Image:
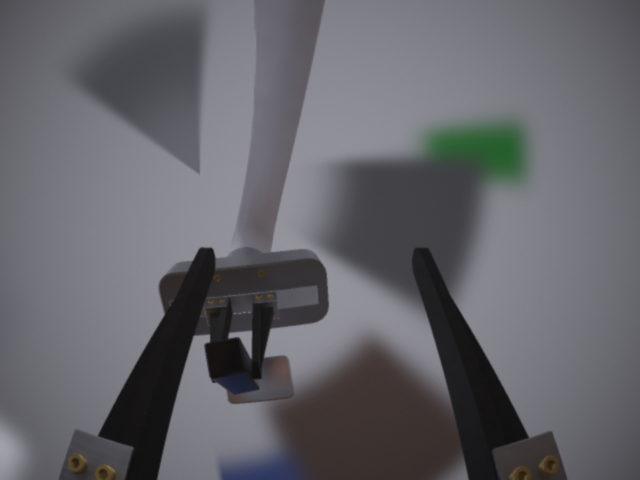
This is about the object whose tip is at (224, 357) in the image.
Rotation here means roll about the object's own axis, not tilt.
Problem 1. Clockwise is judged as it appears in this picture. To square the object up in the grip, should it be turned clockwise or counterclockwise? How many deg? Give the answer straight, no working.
Clockwise, 6°
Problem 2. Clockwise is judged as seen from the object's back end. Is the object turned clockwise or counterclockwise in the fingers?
Clockwise
